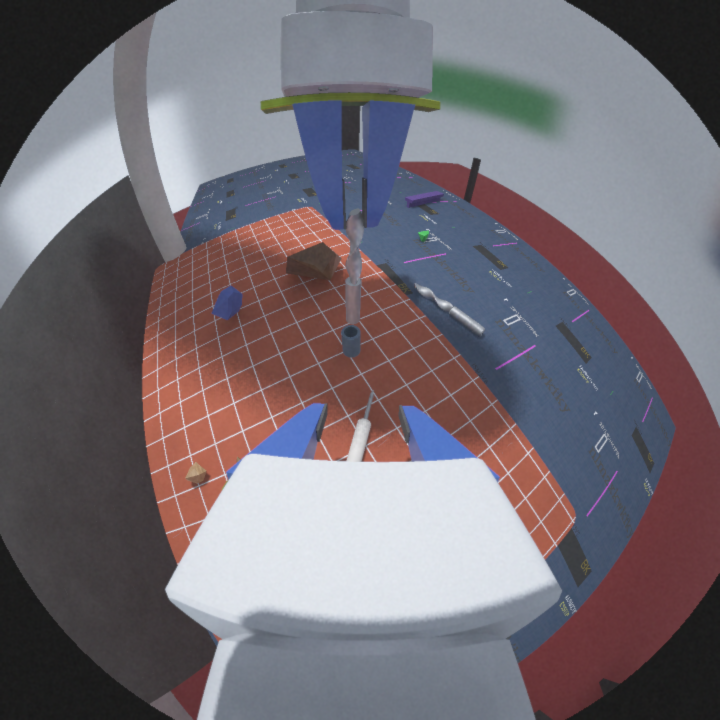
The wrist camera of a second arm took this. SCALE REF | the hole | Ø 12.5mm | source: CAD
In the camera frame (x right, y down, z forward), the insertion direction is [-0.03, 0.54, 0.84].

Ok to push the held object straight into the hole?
No. Shift the held object 2.3 mm left and 3.7 mm towards the camera. Then push it straight in.

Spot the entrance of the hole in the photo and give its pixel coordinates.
(350, 331)

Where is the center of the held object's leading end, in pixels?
(352, 320)

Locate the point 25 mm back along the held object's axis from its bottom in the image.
(353, 299)

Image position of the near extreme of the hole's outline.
(350, 337)

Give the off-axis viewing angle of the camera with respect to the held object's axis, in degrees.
42

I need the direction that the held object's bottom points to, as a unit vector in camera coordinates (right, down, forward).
[-0.06, 0.55, 0.84]

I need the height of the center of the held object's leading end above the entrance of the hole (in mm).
11.8

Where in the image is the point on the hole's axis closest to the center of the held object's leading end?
(350, 323)

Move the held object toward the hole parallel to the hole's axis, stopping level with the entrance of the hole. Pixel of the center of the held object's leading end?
(353, 328)

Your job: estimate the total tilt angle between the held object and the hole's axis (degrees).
2
